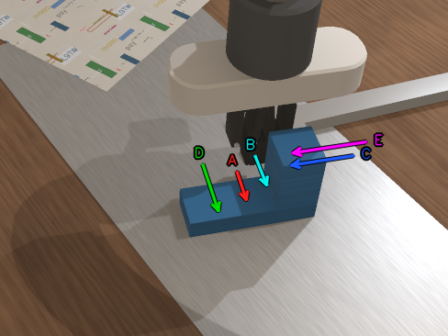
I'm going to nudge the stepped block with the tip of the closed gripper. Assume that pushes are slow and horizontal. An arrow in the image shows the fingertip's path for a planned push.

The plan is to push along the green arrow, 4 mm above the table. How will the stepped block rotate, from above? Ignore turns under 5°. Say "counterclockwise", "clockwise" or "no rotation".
counterclockwise
